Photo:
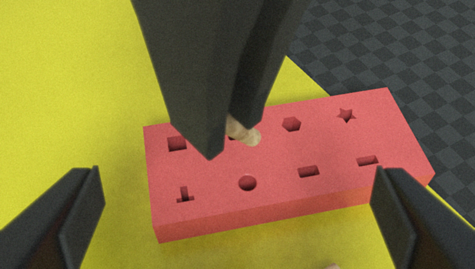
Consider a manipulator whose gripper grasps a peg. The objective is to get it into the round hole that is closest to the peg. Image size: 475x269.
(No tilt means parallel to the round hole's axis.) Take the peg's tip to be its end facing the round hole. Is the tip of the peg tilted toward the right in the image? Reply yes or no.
yes

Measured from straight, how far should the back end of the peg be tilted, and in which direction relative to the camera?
25°, away from the camera

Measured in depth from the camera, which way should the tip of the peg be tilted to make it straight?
Toward the camera

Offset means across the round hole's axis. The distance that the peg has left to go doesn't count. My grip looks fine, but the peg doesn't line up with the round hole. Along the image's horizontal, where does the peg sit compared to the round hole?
To the right of it.

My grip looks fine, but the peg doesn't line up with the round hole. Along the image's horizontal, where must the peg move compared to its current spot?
To the left of it.

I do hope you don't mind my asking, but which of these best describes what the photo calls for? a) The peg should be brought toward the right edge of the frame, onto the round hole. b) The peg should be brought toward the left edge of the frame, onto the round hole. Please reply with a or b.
b
